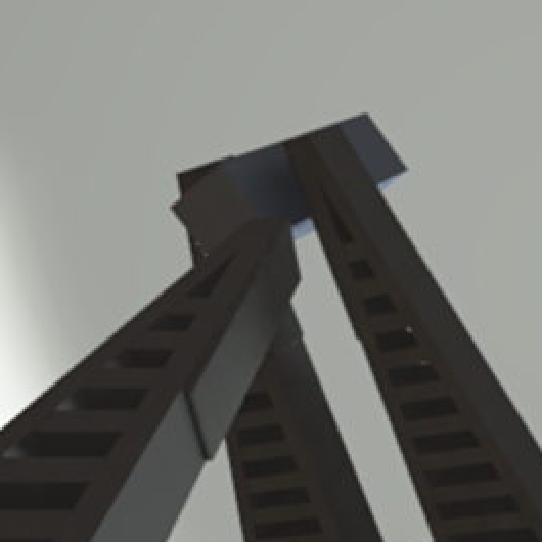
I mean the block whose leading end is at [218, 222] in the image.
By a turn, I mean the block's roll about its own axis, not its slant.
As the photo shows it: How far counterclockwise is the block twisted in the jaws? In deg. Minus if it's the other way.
20
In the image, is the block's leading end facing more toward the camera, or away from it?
Toward
